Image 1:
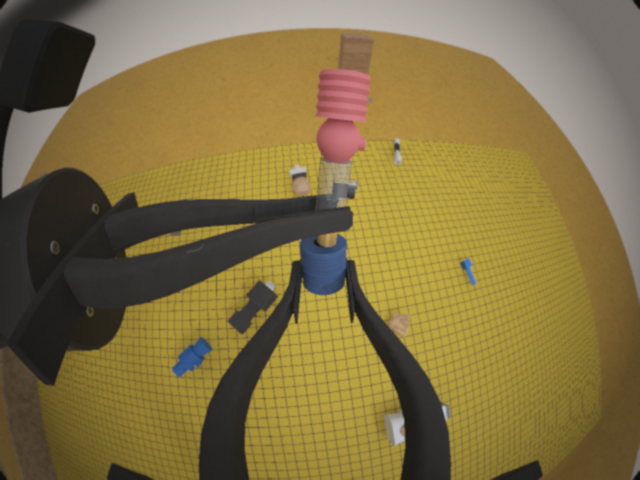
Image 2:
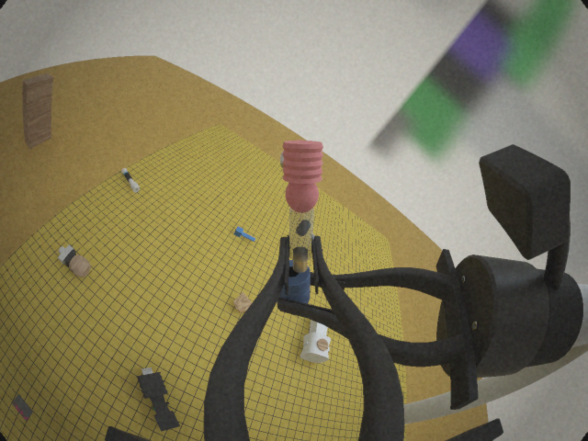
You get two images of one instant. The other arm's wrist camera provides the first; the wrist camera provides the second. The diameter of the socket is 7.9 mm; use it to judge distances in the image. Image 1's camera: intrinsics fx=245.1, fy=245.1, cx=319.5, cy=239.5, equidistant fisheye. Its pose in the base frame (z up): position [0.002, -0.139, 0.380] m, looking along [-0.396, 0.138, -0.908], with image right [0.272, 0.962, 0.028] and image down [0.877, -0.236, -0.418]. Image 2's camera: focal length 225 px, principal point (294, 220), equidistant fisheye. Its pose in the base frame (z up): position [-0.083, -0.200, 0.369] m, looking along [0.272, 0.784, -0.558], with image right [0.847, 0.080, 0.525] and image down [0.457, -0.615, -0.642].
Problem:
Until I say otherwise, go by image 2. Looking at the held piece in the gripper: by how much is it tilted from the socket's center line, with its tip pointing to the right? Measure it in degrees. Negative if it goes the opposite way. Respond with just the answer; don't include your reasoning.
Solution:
-3
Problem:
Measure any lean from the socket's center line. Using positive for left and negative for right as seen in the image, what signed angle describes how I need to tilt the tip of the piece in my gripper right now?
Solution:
-3°
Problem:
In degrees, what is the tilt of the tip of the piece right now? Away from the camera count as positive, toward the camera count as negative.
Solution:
-5°
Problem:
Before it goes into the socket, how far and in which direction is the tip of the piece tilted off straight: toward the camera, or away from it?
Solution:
5° toward the camera
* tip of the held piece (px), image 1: (326, 242)
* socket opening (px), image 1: (323, 241)
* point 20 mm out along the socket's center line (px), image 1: (322, 198)
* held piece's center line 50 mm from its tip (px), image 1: (340, 116)
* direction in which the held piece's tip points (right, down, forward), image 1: [-0.08, 0.85, 0.51]
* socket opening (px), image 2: (291, 271)
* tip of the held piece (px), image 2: (300, 268)
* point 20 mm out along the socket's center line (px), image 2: (289, 242)
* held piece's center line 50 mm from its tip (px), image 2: (302, 176)
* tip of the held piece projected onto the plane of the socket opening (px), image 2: (300, 271)
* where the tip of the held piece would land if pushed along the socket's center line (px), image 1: (326, 247)
